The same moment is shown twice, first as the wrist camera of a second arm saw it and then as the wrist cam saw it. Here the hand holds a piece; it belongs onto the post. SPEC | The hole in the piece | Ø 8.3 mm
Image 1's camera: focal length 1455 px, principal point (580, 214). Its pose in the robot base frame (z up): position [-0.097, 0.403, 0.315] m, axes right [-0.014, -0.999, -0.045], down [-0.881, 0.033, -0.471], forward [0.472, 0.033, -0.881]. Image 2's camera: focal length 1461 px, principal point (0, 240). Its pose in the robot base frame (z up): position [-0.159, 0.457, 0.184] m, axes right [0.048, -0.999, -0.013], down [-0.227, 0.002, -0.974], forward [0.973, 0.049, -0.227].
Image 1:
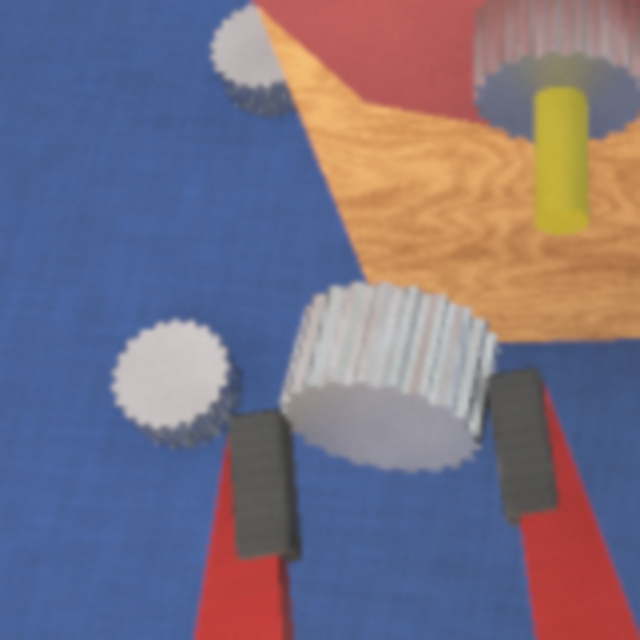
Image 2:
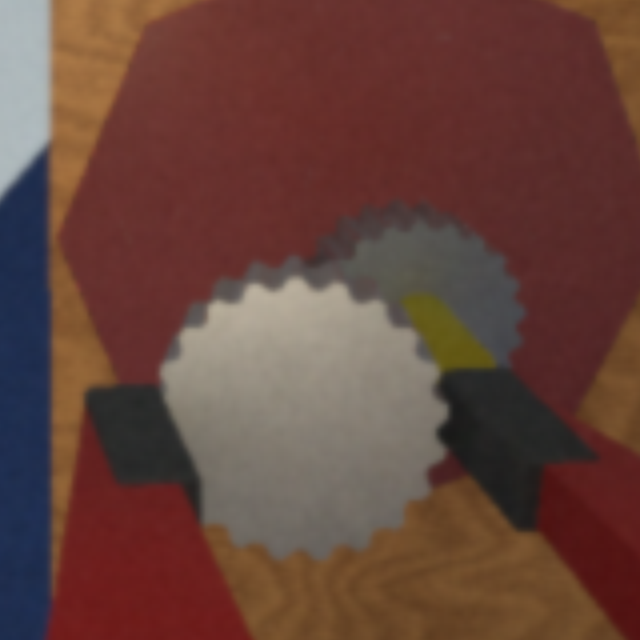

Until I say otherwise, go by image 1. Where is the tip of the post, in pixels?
(561, 221)
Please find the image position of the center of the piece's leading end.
(402, 332)
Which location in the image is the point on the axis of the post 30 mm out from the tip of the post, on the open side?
(563, 420)
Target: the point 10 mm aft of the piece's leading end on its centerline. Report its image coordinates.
(387, 399)
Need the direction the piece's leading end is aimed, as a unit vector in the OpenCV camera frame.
[0.13, -0.83, 0.55]
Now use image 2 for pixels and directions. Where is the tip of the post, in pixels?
(460, 374)
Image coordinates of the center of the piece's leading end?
(296, 386)
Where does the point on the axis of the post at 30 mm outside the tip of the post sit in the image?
(544, 477)
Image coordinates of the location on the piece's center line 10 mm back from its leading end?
(297, 409)
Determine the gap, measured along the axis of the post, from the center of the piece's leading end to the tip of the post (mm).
19
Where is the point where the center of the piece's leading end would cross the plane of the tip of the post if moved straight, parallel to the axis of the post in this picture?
(271, 332)
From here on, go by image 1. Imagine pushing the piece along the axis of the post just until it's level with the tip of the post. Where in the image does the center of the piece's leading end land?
(408, 210)
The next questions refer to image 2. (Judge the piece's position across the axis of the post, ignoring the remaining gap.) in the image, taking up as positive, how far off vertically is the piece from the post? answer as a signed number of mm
+5 mm
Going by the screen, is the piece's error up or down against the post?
The error is up on the screen.
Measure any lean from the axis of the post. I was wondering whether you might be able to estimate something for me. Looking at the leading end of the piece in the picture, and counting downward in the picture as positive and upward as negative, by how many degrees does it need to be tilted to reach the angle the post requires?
-5.7°
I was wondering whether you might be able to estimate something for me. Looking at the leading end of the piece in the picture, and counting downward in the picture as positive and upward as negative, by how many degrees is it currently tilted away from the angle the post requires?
+5.7°
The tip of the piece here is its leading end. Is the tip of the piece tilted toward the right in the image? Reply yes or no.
yes
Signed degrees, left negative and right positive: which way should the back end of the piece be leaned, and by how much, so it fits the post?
+8.1°
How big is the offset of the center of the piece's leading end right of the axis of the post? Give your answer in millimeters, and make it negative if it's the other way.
-21
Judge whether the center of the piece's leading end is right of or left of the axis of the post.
left
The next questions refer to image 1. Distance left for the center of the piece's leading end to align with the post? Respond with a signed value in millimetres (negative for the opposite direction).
-22
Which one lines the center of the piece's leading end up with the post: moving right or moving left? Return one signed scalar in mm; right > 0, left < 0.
22
